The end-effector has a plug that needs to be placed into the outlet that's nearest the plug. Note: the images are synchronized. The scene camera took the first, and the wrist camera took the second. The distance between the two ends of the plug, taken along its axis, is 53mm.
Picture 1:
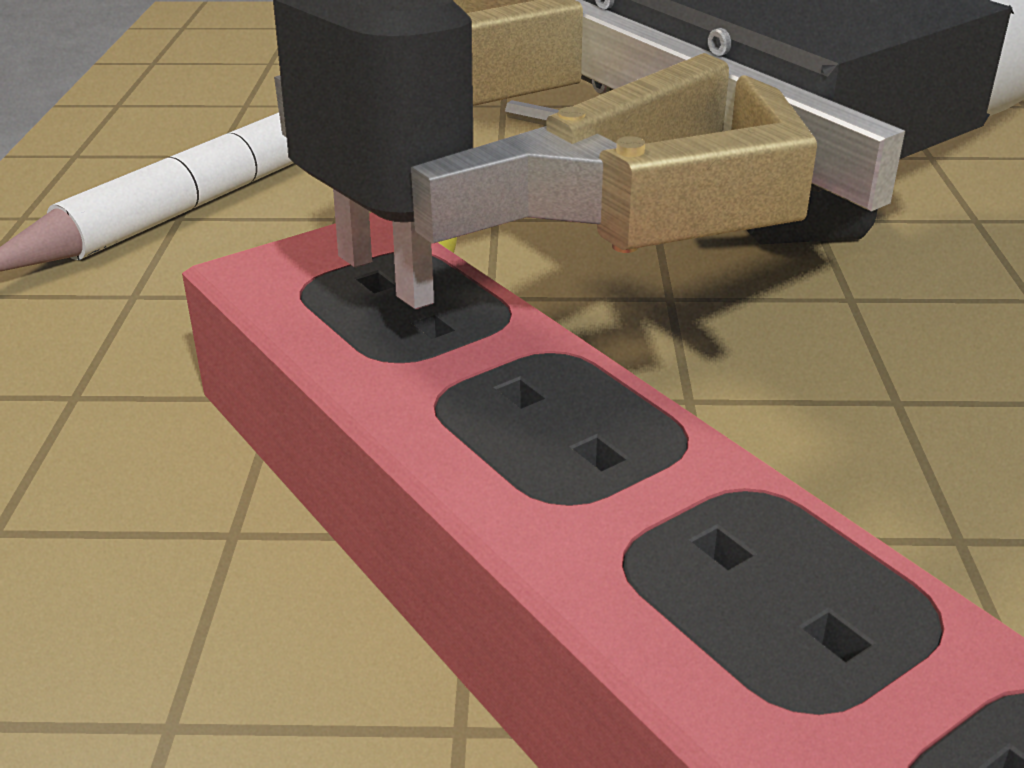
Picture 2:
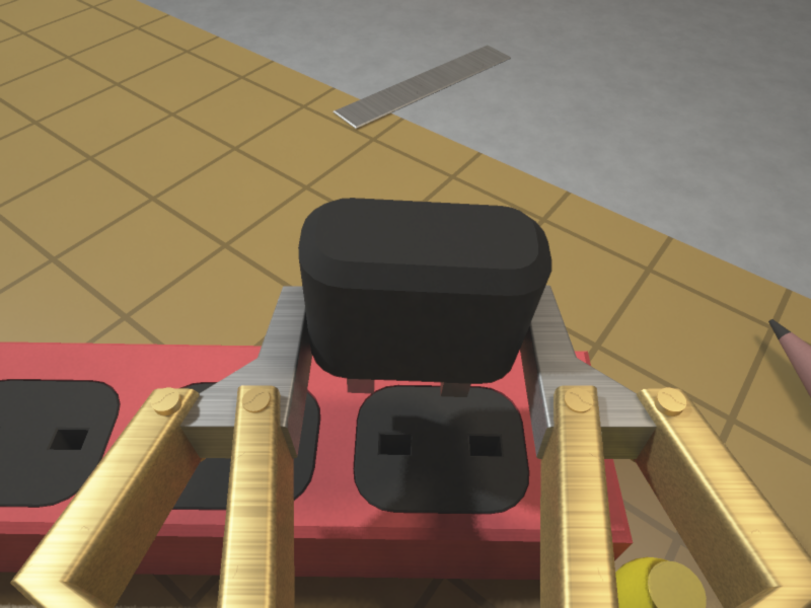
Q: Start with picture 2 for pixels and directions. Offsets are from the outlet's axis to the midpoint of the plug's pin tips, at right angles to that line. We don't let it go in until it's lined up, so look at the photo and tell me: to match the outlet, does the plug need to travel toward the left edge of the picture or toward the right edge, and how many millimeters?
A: Toward the right edge, 9.0 mm
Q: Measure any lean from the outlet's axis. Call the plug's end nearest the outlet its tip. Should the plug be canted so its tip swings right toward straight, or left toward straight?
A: Right
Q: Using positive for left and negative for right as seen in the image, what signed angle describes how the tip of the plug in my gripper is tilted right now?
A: 3°
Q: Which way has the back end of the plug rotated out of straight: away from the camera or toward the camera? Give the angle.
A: Toward the camera, 2°
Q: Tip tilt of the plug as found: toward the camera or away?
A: As found, the tip is tilted 2° away from the camera.
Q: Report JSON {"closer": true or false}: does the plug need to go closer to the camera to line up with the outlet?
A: {"closer": true}
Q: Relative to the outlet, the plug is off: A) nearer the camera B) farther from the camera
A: B
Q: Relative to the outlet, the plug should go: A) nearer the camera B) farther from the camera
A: A
